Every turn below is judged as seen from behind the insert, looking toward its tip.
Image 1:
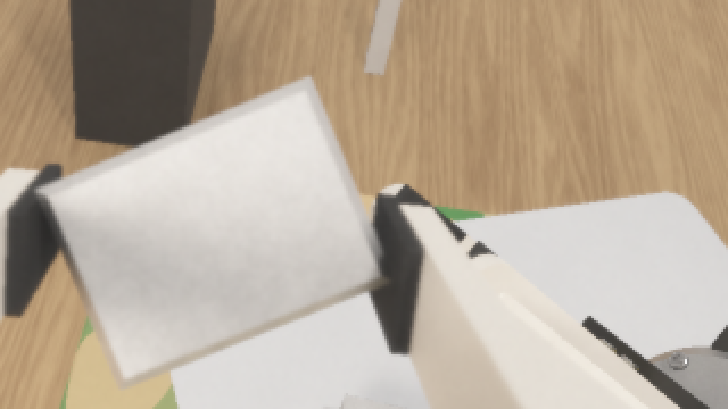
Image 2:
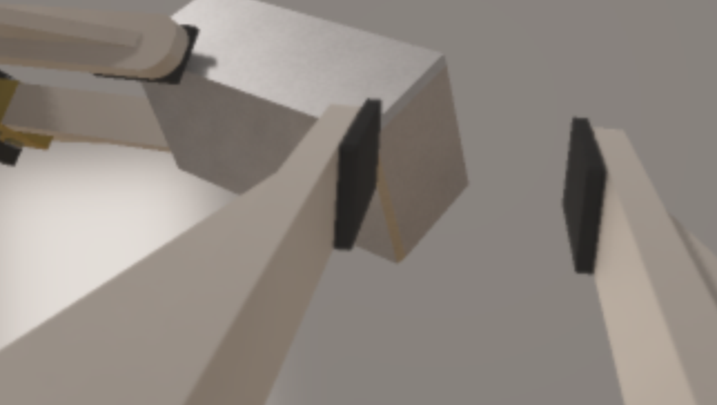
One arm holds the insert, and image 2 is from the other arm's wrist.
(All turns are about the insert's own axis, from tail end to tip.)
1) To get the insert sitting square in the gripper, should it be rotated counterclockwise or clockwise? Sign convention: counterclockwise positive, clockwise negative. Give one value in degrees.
-28
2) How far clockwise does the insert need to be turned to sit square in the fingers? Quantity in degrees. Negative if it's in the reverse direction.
28
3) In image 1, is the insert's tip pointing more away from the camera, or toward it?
away
